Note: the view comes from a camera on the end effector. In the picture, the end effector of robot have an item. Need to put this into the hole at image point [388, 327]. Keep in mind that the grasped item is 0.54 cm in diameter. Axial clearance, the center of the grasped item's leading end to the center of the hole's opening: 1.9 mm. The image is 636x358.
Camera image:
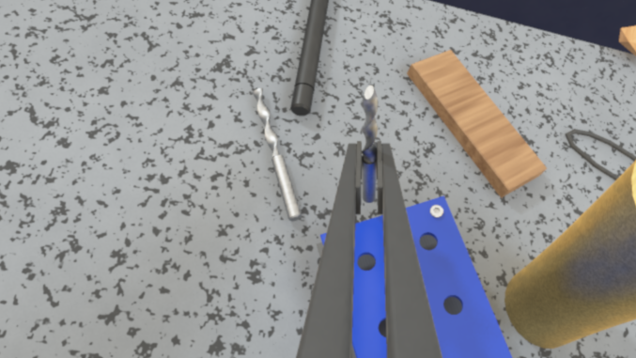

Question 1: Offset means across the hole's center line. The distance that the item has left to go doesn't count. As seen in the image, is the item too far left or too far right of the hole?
Too far left
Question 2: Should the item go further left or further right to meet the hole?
right
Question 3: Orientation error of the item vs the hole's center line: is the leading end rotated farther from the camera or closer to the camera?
closer
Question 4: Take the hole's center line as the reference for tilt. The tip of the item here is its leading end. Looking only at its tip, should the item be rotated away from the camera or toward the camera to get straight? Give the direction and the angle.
Away from the camera, 6°
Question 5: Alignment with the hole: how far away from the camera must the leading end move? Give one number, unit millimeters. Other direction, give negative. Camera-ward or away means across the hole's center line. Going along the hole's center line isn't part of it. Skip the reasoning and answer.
-47.9
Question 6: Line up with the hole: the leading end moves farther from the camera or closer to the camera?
closer
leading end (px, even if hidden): (369, 197)
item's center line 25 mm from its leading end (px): (369, 163)
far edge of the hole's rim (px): (388, 317)
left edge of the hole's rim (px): (378, 327)
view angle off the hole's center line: 10°
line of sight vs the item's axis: 28°
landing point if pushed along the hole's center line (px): (369, 199)
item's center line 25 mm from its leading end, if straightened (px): (368, 170)
